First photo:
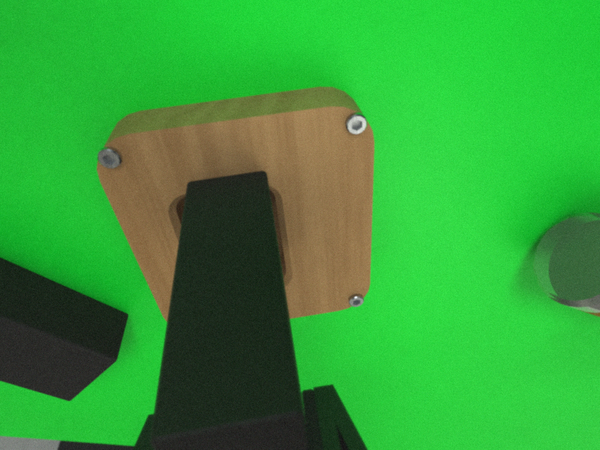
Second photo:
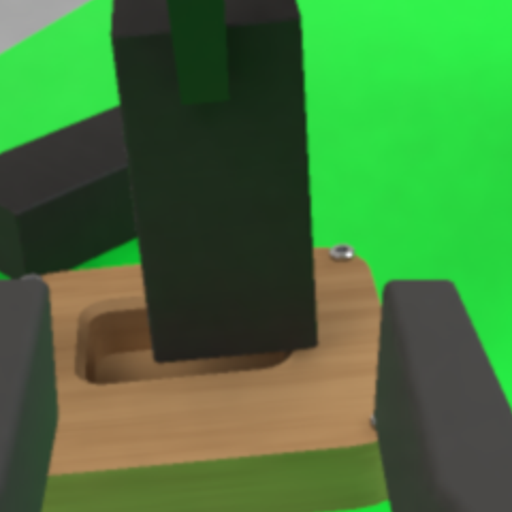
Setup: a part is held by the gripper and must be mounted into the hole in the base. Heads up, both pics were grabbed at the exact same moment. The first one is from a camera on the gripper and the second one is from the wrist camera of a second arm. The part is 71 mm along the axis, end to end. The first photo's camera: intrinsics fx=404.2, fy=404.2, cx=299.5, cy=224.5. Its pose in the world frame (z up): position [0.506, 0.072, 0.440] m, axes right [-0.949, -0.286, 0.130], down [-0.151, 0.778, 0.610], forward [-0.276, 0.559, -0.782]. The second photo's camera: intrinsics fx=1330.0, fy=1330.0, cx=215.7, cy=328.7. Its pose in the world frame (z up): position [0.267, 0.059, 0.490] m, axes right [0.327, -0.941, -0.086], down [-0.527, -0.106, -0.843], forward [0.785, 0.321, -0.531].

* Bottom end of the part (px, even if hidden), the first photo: [237, 222]
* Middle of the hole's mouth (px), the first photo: [235, 247]
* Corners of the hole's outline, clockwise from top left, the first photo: [171, 202], [273, 187], [288, 284], [204, 297]
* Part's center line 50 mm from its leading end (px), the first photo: [242, 367]
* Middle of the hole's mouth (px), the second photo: [182, 332]
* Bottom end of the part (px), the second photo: [233, 328]
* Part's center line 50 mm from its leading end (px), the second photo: [213, 109]
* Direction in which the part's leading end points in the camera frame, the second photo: [0.08, 0.84, 0.54]
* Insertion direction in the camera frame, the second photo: [0.09, 0.84, 0.53]
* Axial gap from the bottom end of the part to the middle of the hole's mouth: 0.1 cm
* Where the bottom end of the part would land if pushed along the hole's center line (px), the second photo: [233, 333]
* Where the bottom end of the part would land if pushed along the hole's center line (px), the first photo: [237, 220]
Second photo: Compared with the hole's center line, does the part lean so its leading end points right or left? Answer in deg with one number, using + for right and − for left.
0
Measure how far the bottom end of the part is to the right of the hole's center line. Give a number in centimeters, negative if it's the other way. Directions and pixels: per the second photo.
+1.1
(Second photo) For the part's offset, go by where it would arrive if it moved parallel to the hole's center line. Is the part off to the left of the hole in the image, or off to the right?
It's off to the right.
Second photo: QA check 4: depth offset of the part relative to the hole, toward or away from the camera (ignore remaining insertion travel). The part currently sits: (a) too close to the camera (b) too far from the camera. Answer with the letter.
a
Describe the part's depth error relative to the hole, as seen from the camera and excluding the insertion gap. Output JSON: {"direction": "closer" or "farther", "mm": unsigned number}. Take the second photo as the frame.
{"direction": "closer", "mm": 3}
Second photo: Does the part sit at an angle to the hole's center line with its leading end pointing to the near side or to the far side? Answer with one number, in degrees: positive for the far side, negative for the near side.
+1
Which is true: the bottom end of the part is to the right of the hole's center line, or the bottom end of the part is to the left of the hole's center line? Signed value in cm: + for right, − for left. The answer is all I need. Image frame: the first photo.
+0.1
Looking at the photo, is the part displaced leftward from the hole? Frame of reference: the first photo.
No
